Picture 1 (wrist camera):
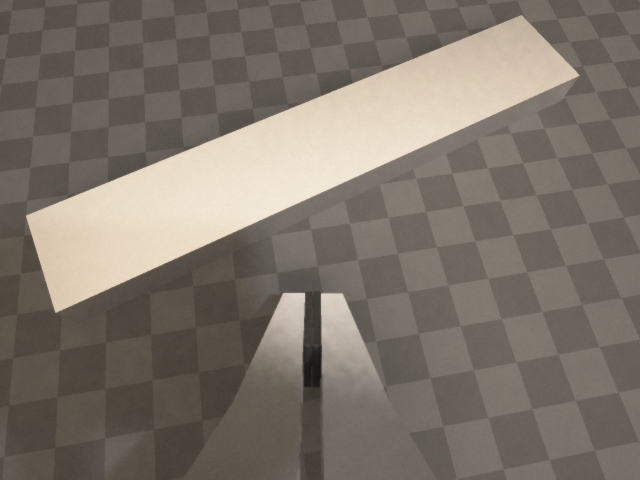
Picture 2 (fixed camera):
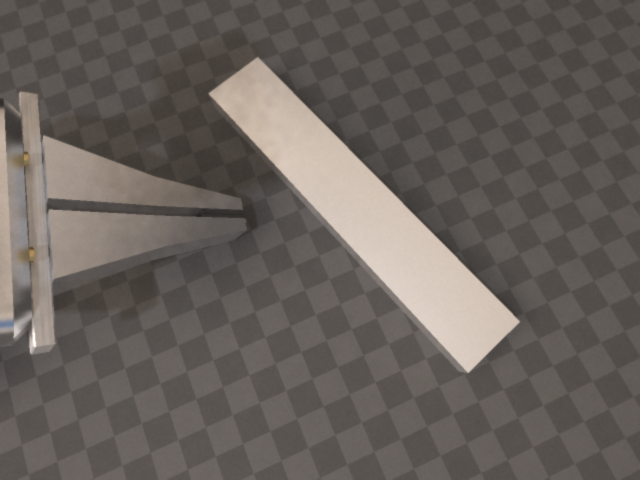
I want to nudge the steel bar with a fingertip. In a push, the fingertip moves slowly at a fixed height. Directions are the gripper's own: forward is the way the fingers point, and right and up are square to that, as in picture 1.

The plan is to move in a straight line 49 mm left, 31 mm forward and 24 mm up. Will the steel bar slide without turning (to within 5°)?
No.

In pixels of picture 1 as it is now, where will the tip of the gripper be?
(155, 184)

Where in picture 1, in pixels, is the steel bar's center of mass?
(326, 151)
